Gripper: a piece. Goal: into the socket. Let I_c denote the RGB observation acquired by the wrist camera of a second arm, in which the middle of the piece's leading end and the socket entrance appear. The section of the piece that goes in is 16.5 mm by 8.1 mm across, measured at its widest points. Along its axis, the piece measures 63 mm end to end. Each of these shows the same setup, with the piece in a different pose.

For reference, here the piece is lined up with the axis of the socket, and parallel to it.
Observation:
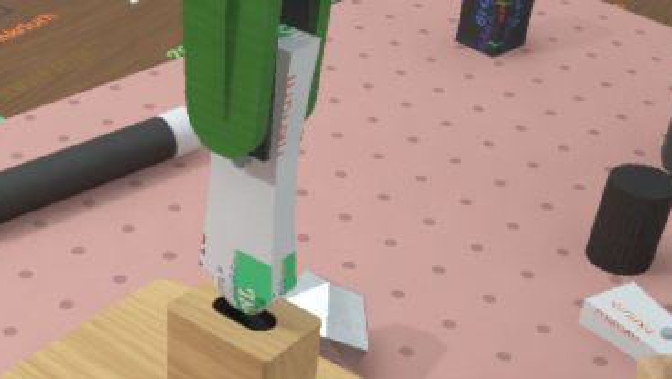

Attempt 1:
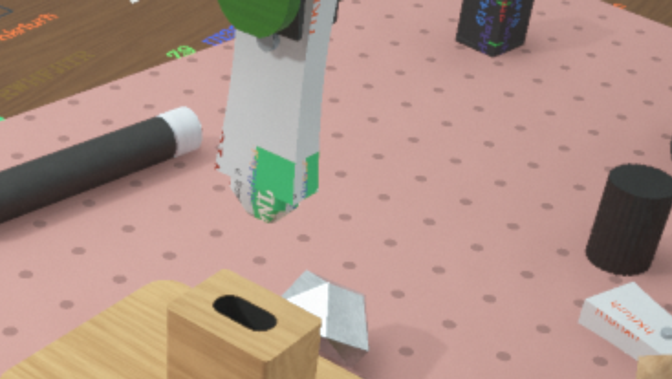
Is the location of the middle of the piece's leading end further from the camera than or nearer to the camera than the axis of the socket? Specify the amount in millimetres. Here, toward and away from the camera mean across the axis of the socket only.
2.6 mm further
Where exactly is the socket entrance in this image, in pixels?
(244, 312)
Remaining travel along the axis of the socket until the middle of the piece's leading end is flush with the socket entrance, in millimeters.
24.0 mm

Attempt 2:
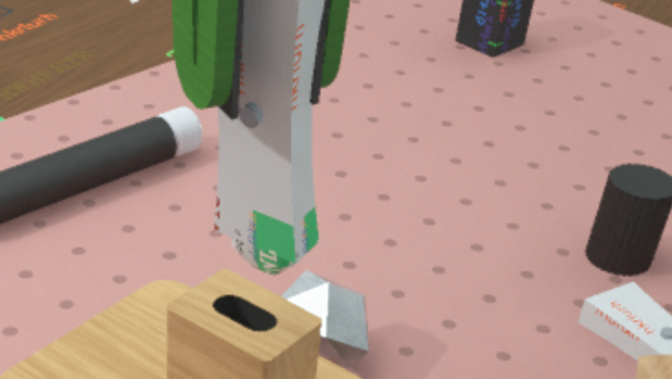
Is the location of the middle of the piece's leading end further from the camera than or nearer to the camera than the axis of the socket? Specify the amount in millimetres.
3.0 mm nearer
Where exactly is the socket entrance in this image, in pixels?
(244, 312)
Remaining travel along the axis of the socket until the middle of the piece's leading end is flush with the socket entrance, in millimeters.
15.0 mm

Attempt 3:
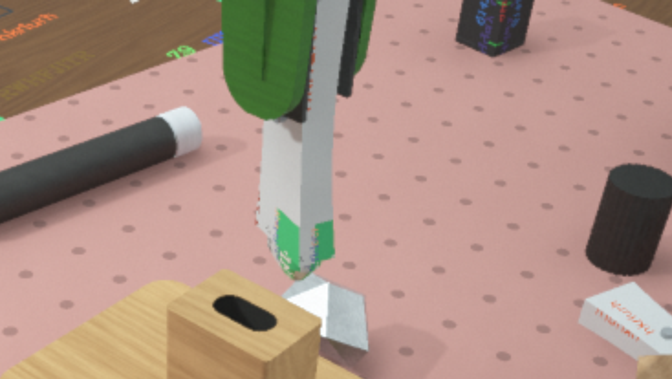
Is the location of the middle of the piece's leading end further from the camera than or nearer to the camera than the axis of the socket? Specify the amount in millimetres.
6.6 mm further
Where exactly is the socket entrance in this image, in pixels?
(244, 312)
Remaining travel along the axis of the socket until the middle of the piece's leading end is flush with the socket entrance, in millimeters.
7.5 mm
